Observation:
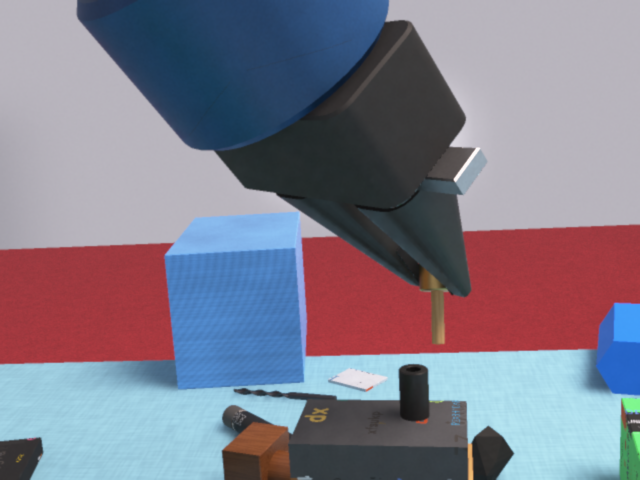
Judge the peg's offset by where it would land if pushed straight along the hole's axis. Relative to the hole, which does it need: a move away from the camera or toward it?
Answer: away
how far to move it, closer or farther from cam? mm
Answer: farther, 6.0 mm
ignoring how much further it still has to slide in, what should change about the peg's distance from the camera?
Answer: make it farther
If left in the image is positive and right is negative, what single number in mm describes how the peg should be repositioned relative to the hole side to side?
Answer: +9.1 mm
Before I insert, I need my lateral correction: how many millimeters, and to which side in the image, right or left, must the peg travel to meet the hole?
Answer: 9.1 mm, left
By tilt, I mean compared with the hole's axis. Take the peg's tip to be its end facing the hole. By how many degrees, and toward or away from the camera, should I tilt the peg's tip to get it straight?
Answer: 19 degrees, away from the camera.
